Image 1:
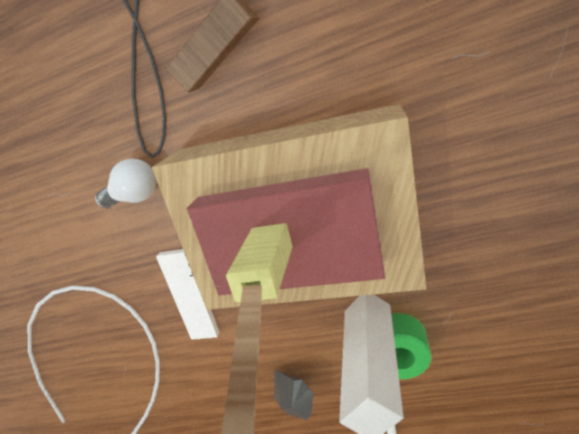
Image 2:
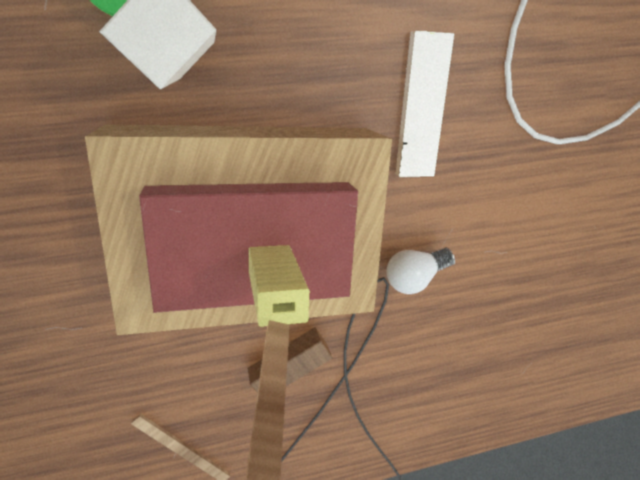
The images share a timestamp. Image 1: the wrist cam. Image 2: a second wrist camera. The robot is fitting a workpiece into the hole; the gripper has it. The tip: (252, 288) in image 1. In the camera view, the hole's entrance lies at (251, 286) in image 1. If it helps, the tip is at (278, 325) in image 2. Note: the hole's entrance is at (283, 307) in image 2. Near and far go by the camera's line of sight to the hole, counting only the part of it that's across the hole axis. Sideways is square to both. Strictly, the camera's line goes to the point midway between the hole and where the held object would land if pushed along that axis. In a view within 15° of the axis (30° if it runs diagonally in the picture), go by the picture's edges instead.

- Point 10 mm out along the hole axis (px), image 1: (244, 301)
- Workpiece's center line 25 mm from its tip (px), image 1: (248, 332)
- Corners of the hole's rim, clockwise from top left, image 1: (240, 283), (259, 281), (262, 289), (243, 291)
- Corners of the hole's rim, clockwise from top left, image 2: (272, 304), (295, 302), (294, 311), (272, 313)
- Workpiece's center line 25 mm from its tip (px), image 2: (273, 374)
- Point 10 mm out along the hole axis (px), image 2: (288, 323)
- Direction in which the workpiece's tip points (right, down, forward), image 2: [-0.03, -0.38, 0.92]
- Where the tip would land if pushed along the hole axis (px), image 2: (275, 315)
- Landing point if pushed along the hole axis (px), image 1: (256, 279)
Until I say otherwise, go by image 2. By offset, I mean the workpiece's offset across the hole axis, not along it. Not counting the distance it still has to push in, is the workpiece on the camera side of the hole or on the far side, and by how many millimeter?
On the far side, 2.2 mm.
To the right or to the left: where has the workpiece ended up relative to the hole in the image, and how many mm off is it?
To the left, 3.4 mm
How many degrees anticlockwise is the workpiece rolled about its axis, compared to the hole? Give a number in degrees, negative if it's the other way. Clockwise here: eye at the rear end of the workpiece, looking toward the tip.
-13
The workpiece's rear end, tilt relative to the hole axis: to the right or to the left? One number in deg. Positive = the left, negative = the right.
11
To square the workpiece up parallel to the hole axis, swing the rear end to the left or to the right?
Right
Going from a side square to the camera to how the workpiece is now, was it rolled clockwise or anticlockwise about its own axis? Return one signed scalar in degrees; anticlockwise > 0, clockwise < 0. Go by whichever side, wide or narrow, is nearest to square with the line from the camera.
-9
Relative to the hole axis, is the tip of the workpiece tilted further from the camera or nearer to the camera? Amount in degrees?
Further, 2 degrees
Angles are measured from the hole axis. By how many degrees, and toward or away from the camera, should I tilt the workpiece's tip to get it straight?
2 degrees, toward the camera.
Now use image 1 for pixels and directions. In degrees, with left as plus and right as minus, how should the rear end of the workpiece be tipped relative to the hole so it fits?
+9°
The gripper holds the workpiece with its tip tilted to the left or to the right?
The tip is tilted to the left.
